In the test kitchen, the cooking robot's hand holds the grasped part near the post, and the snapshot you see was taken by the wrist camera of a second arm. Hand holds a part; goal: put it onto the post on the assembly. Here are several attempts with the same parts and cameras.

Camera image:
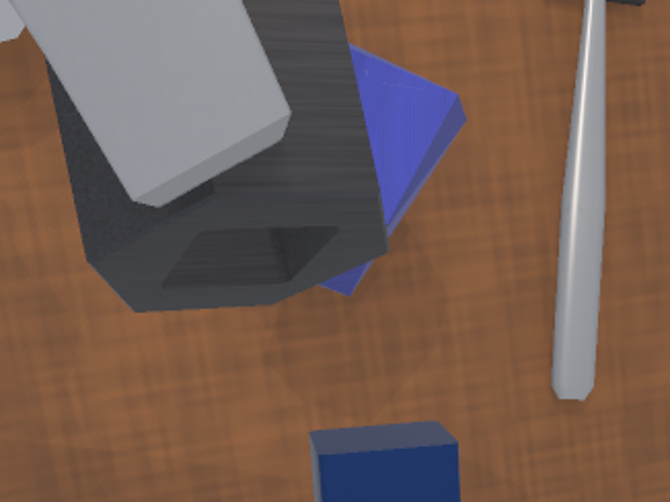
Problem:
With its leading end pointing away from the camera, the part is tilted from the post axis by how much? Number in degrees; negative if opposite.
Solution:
-22
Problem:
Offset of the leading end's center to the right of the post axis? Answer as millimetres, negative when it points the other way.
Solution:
-10.8
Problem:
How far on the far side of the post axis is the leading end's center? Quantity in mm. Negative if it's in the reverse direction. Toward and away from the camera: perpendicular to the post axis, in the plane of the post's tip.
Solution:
-0.1
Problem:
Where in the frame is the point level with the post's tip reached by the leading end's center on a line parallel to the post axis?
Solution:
[265, 445]

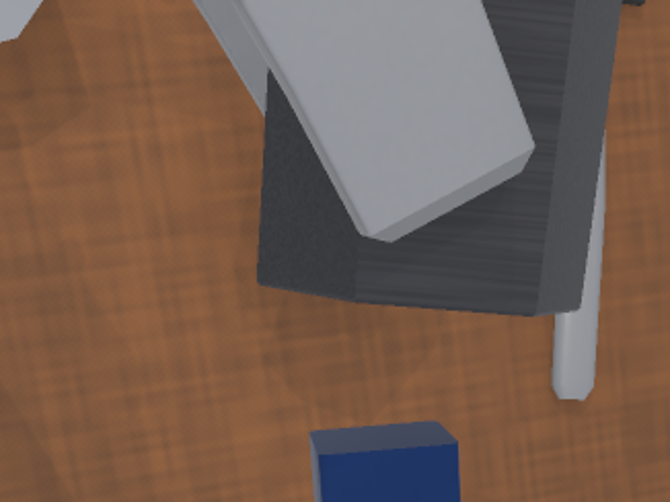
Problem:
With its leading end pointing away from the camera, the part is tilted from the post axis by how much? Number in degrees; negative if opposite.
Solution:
-1
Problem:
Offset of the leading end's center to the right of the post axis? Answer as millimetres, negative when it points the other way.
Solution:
+4.3
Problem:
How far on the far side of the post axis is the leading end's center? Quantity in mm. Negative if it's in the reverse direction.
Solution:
-2.3
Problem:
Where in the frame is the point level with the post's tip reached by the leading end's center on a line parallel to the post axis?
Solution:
[427, 438]

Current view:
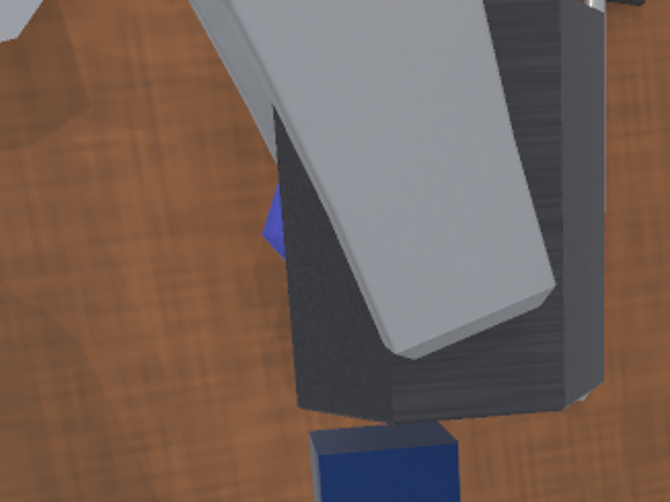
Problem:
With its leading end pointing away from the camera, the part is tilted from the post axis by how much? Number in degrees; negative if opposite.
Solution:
0
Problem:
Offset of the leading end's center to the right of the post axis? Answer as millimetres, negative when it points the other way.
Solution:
+6.9
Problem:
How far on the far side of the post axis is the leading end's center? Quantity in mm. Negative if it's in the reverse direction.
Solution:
+1.1
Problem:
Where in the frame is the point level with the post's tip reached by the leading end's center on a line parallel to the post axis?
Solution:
[454, 430]

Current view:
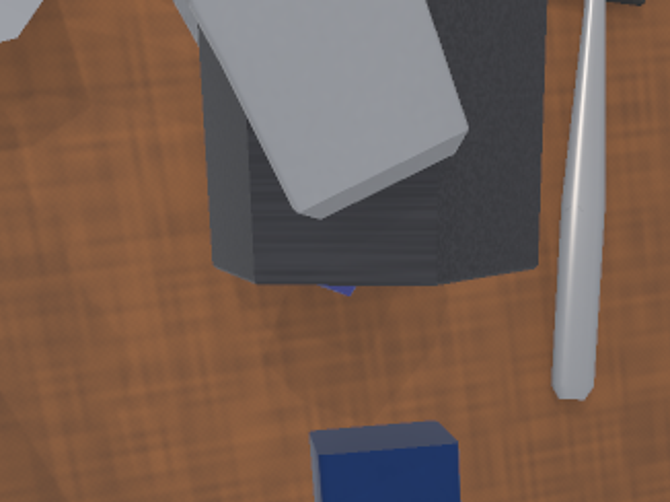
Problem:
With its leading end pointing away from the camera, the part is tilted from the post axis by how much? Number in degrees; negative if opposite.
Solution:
+3
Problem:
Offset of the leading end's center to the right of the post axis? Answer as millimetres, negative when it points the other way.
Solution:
+0.1
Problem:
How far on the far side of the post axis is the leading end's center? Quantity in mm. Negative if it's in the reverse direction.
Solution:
-1.9
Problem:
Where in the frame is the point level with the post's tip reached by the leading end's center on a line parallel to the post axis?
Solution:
[382, 440]

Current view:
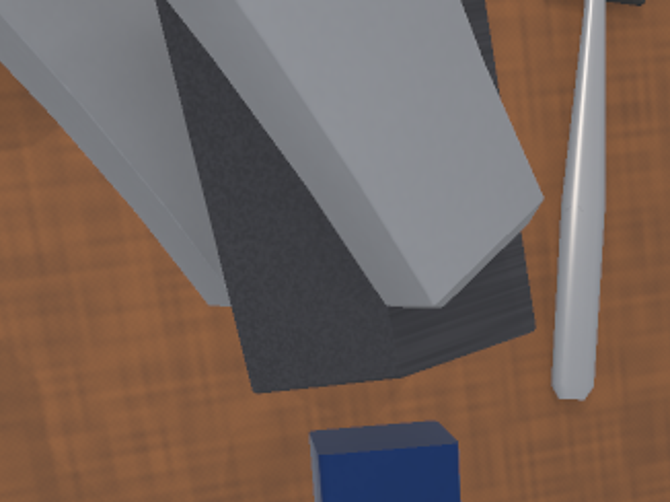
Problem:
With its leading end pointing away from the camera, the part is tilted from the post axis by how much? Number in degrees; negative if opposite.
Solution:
+3
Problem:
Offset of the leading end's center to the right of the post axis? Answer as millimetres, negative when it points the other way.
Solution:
+1.1
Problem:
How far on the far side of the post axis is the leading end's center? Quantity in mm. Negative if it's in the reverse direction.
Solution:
+0.9
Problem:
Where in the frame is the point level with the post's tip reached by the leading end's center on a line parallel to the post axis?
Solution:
[392, 434]

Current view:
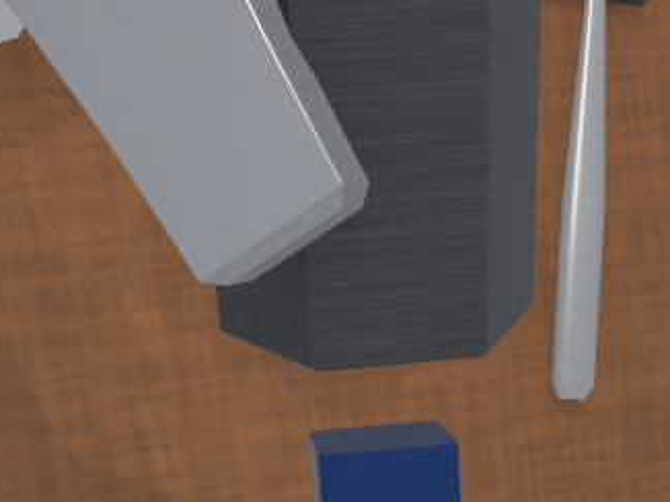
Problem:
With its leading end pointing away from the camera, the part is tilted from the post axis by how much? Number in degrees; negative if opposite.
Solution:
+12
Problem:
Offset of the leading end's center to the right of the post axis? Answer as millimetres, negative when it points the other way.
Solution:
+0.5
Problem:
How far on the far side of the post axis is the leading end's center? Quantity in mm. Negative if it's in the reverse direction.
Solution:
+1.5
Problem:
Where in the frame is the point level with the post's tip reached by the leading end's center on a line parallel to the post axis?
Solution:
[385, 433]

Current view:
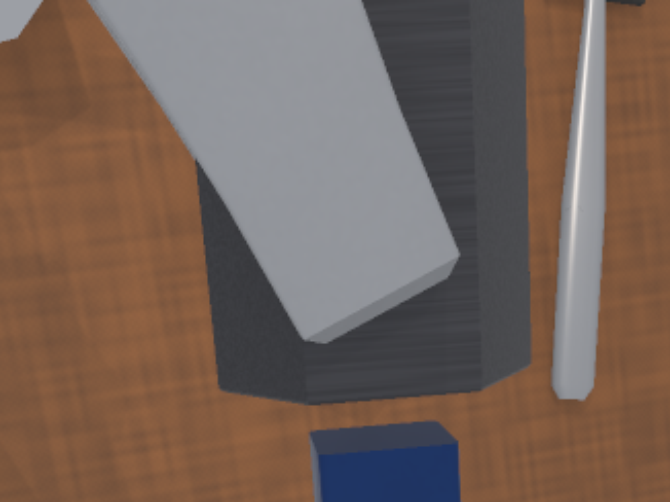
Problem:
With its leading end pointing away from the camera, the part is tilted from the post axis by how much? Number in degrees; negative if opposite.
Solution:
0
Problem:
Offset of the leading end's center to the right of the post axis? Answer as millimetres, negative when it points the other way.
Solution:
0.0
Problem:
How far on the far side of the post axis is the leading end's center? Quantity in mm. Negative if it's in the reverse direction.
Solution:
0.0
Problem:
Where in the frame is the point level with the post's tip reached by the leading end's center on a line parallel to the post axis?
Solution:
[380, 436]

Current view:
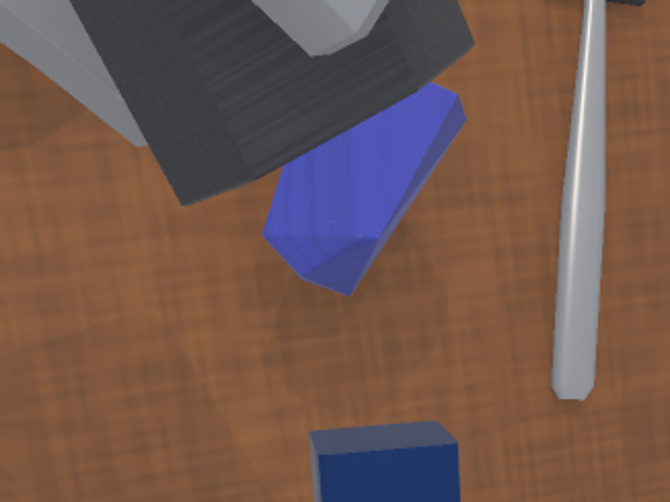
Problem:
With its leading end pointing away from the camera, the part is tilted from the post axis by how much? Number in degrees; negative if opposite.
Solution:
+8
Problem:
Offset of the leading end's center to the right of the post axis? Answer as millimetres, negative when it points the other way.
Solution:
-3.0
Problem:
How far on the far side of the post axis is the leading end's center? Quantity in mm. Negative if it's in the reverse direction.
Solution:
+1.7
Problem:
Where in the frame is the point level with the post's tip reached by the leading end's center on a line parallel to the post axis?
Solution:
[348, 435]
